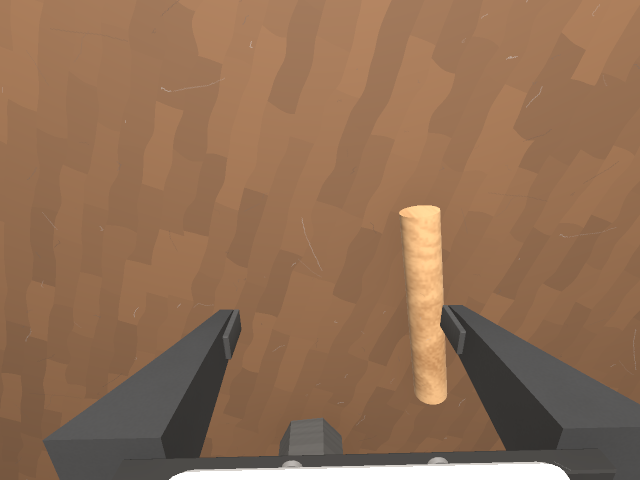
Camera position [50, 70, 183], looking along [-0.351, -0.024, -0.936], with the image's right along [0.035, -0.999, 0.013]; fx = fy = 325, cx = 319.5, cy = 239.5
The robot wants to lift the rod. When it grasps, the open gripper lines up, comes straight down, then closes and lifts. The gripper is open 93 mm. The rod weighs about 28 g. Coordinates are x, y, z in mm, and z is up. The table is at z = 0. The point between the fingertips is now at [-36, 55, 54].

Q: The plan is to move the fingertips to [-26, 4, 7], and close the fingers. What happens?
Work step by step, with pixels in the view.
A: Open fingertips: [343, 261] and [500, 258]
Their height above the table: 7 mm
Way in: clear.
The fingers overlap it by 14 mm from their tips.
Width at the pads: 22 mm
Once gripped, the pads press on it about 5° from head-on.
Weight: about 28 g
Center of mass: [425, 311], 34 mm horizontally from the middle of where it's gripped
The pads can hold that.
Answer: It's held firmly, and lifts cleanly.

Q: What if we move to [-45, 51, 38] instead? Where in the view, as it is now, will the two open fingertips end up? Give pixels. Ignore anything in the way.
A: [257, 315] and [435, 311]

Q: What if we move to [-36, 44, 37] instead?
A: [270, 300] and [450, 296]
